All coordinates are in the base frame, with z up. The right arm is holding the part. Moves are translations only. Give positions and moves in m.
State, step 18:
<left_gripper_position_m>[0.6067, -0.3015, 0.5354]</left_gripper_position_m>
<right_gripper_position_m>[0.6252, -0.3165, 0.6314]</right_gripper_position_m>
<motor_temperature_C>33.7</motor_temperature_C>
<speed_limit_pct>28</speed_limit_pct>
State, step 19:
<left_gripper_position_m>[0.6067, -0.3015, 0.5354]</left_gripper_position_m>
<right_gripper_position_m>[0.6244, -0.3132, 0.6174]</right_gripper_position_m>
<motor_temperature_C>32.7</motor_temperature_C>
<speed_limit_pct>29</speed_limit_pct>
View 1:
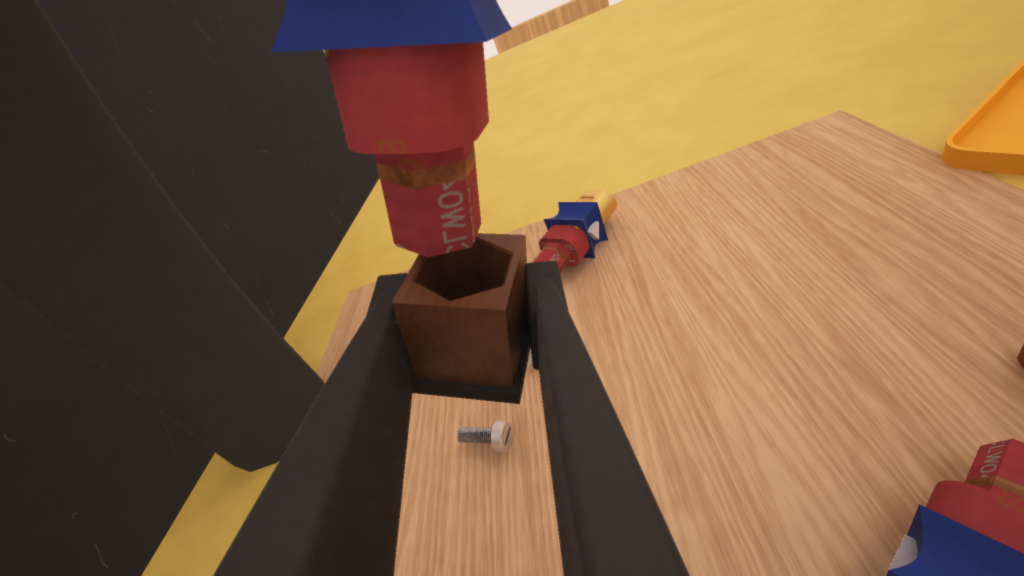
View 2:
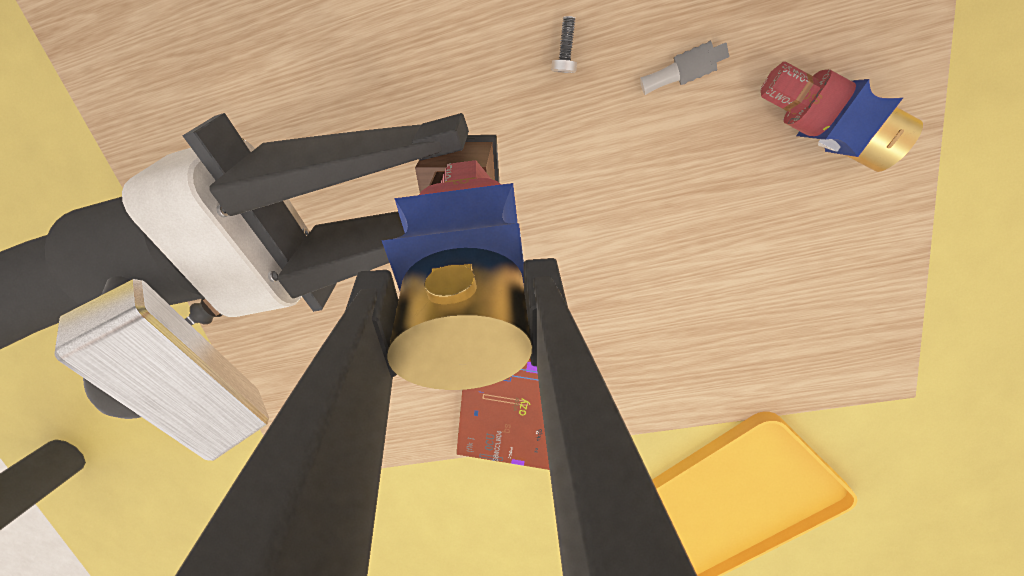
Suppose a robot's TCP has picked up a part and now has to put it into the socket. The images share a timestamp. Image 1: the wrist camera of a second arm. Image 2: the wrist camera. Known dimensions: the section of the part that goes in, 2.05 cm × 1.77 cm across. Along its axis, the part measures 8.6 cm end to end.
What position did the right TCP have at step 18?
[0.6252, -0.3165, 0.6314]
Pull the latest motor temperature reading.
32.7 C
